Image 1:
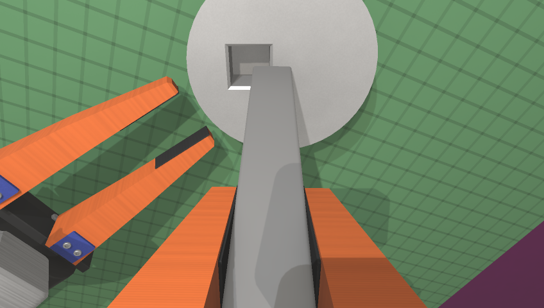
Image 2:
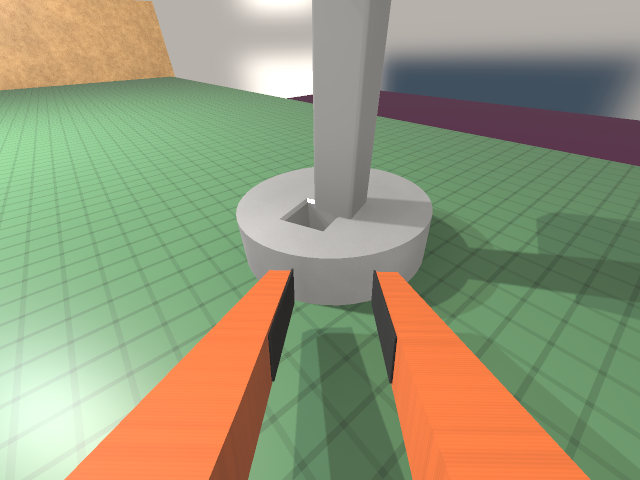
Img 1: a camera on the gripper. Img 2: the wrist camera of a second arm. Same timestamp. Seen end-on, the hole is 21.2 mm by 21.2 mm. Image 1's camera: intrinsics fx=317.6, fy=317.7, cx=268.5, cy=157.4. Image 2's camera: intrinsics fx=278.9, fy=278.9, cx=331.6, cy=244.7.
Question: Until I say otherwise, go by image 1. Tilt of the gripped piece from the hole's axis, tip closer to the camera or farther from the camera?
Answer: Closer
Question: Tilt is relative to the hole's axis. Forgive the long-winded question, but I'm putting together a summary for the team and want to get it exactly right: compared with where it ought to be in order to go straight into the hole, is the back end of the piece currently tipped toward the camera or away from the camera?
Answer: Away
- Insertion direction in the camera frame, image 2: [0.02, 0.81, 0.59]
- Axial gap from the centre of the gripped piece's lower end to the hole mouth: 1.3 mm
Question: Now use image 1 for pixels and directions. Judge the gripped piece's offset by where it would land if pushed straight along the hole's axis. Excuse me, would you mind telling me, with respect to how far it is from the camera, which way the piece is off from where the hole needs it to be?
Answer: Too far from the camera
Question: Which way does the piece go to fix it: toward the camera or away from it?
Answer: Toward the camera, 8.4 mm.
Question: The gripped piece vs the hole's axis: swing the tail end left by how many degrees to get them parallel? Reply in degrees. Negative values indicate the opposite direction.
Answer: -2
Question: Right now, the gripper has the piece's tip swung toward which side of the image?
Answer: Right
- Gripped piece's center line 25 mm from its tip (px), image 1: (271, 107)
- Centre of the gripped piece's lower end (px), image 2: (341, 204)
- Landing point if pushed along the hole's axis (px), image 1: (271, 83)
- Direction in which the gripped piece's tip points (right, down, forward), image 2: [-0.03, 0.77, 0.64]
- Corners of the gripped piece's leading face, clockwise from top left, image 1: (252, 65), (291, 66), (289, 101), (253, 100)
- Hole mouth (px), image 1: (249, 67)
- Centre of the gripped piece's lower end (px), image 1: (272, 84)
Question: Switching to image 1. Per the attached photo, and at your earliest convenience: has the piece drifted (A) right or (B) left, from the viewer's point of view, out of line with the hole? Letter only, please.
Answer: A
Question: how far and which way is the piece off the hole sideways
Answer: 11.7 mm right
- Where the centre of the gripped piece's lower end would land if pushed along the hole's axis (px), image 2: (341, 206)
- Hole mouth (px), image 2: (314, 213)
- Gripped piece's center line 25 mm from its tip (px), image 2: (343, 155)
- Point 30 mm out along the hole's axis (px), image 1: (247, 90)
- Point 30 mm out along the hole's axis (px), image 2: (310, 150)
